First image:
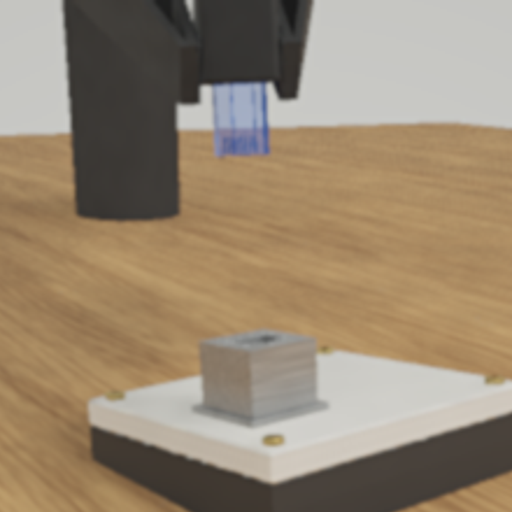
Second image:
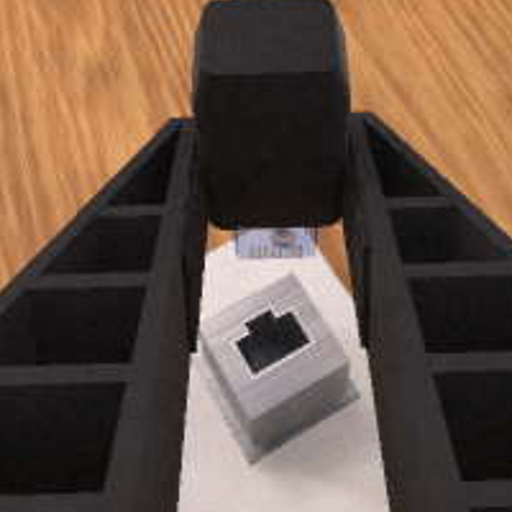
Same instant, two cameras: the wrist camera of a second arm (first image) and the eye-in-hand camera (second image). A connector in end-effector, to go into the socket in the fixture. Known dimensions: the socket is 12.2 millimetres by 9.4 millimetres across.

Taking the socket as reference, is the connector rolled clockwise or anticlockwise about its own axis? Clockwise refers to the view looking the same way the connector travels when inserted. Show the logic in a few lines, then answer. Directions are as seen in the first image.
Across its tip, its midline runs from (217, 156) to (266, 154)
Matched to the socket, that would run from (222, 156) to (261, 154)
So it's rolled about 29° clockwise
So: Clockwise
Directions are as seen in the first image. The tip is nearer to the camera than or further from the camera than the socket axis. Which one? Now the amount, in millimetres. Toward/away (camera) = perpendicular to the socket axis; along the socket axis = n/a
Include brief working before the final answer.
The first image: tip at (242, 155), socket at (257, 339)
The second image: tip at (275, 239), socket at (272, 342)
Let g be the gap along the axis, d the offset away from the first image's camera, and s the offset to the right in the first image
s ≈ -1.4 mm
In the first image it looks 41.6 mm out along the axis: 0.98 g + 0.18 d = 41.6
In the second image it looks 14.5 mm out along the axis: 0.37 g - 0.91 d + 0.18 s = 14.5
Solving: g = 42.3 mm, d = 1.0 mm
So: Further, 1.0 mm
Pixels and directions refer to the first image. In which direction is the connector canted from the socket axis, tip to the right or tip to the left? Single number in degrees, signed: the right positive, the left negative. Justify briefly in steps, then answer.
Tip at (242, 155)
20 mm back along its center line: (237, 59)
If it were straight, that would be at (237, 59)
The difference has a component of 0.0 px to the right
At about 4.47 px/mm, that's 0.0 / 4.47 = 0.0 mm
Its tail end leans asin(0.0 / 20) = 0° that way
So: 0
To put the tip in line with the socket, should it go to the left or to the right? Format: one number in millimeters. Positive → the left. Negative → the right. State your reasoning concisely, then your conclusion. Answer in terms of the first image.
Tip at (242, 155), socket at (257, 339)
Gap along the axis ≈ 42.2 mm
Pushed straight in, it lands at (251, 339)
Its miss has a component of 5.5 px to the left
Scale that way ≈ 4.06 px/mm
Offset = 5.5 / 4.06 = 1.4 mm
So: -1.4
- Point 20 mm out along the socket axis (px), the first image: (253, 255)
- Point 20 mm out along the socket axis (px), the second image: (270, 296)
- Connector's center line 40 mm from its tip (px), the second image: (270, 74)
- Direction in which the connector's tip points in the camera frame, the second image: [0.02, 0.63, 0.77]
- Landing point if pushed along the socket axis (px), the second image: (279, 347)
